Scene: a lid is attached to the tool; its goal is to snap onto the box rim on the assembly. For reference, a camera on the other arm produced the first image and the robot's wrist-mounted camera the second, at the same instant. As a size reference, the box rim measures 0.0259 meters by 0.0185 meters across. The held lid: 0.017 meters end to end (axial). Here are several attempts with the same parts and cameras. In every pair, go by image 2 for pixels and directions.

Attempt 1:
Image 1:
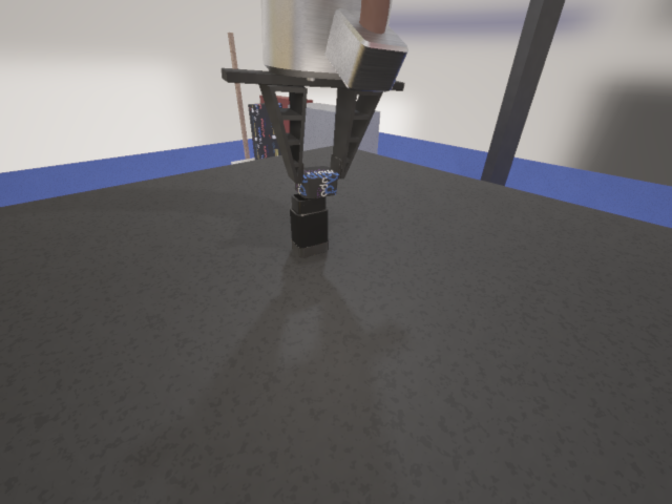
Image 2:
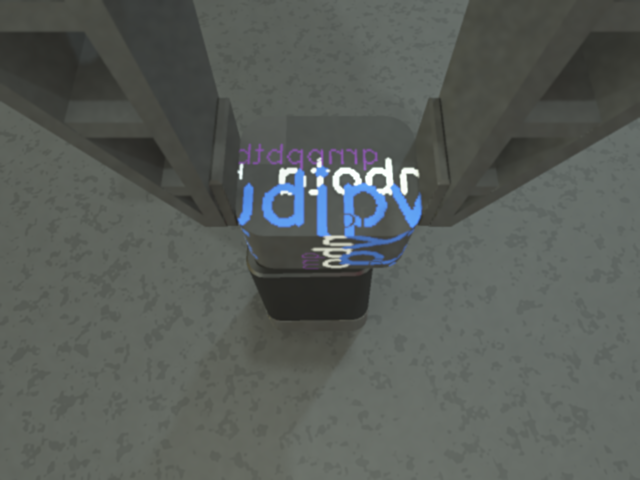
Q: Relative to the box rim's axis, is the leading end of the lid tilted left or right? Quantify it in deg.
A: Left, 2°
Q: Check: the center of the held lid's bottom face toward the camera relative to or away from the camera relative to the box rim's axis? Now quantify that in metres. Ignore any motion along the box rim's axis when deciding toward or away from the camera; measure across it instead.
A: Toward, 0.0050 m
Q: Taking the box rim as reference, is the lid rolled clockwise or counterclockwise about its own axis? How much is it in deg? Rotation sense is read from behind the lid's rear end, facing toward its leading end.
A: 0°
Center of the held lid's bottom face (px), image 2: (326, 213)
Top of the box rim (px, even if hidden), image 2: (306, 207)

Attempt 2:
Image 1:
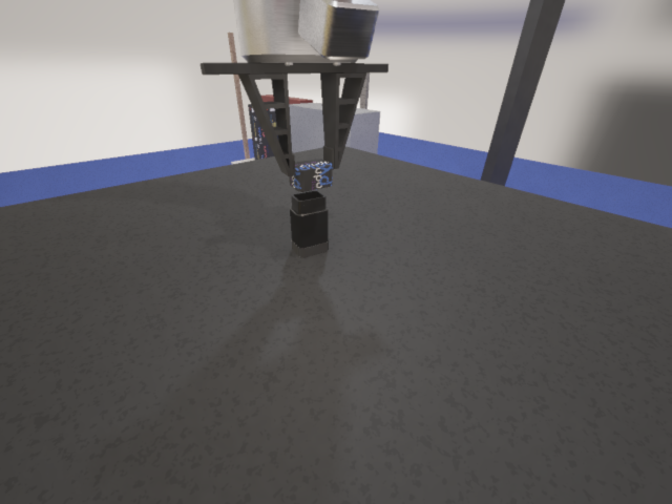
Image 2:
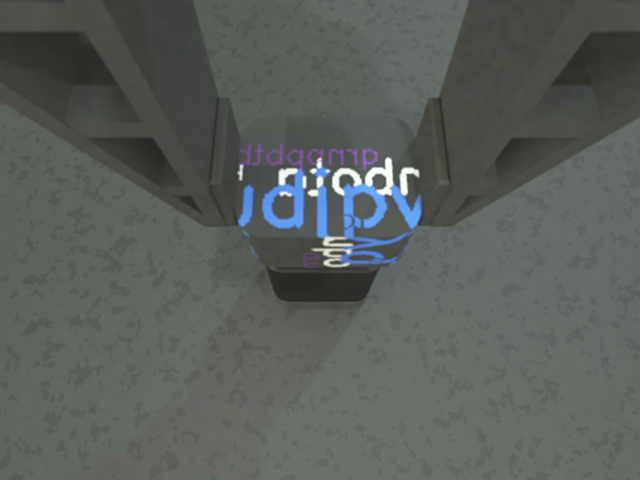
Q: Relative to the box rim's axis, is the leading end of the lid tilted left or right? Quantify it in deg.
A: Right, 2°
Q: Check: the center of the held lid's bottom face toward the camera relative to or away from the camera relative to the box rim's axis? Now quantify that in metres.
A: Toward, 0.0053 m
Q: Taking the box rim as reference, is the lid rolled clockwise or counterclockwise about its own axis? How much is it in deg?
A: 0°
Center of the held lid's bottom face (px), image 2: (327, 212)
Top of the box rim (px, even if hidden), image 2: (324, 210)
